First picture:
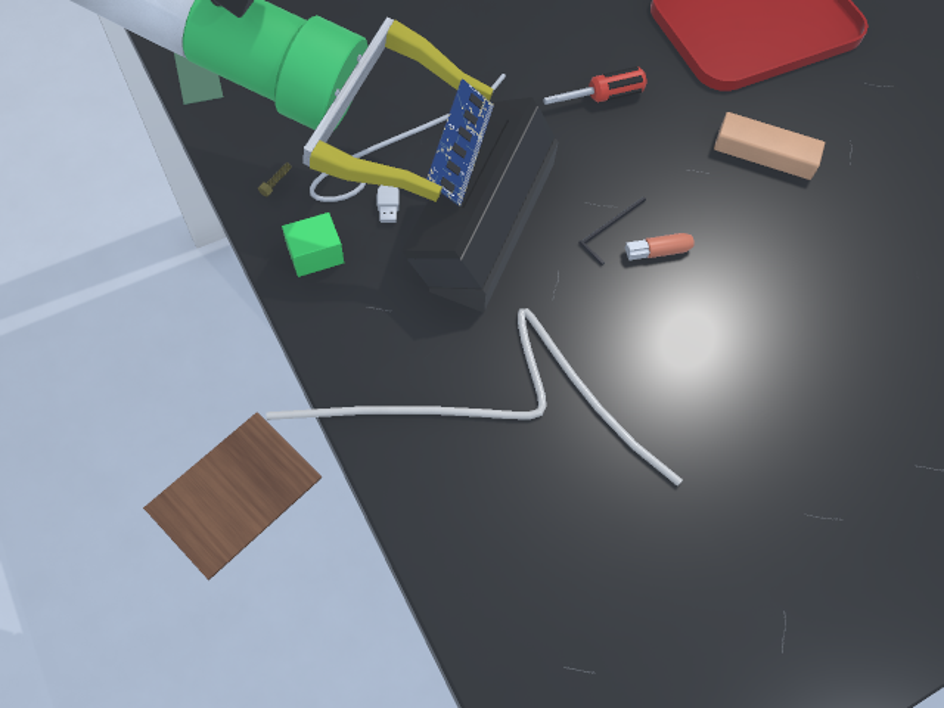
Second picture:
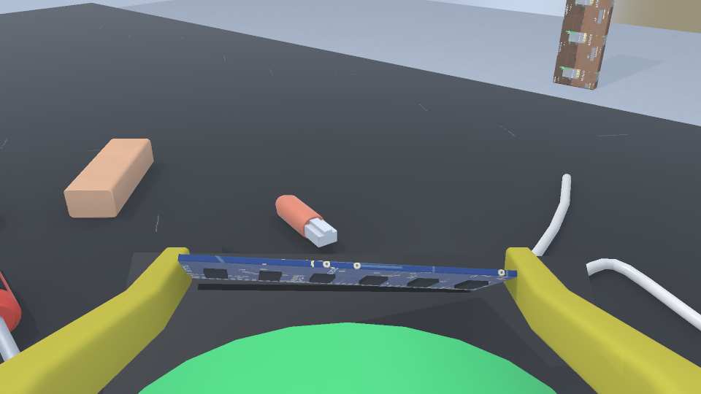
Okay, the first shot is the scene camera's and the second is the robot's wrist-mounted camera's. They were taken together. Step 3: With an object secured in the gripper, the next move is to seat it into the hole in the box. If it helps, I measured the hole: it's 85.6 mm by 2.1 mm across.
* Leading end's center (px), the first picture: [477, 154]
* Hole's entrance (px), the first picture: [485, 162]
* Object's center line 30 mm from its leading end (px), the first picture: [446, 130]
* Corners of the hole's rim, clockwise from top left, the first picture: [506, 121], [508, 121], [464, 206], [462, 206]
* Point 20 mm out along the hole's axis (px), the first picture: [473, 142]
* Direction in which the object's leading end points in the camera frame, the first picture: [0.70, 0.42, 0.57]
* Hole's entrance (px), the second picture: [334, 288]
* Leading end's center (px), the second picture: [337, 281]
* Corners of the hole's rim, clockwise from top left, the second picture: [203, 283], [465, 286], [466, 292], [202, 290]
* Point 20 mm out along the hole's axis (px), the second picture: [332, 261]
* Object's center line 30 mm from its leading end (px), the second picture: [355, 266]
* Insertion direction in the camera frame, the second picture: [0.00, 0.51, 0.86]
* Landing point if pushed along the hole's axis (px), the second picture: [338, 293]
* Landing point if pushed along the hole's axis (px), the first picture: [483, 164]
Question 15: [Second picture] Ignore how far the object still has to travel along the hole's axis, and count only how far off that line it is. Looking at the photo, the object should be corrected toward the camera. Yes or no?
No
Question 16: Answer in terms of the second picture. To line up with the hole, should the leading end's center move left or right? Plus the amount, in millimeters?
Left, 1 mm
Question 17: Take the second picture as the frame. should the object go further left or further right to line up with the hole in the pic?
further left
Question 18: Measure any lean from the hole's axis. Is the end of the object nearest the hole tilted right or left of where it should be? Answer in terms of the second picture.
left
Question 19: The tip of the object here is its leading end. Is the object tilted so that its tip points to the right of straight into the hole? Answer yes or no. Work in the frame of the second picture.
no
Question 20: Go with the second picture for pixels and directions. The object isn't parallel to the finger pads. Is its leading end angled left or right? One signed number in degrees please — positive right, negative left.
-10
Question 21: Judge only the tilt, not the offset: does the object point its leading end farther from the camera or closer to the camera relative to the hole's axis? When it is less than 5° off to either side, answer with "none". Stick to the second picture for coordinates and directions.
Farther
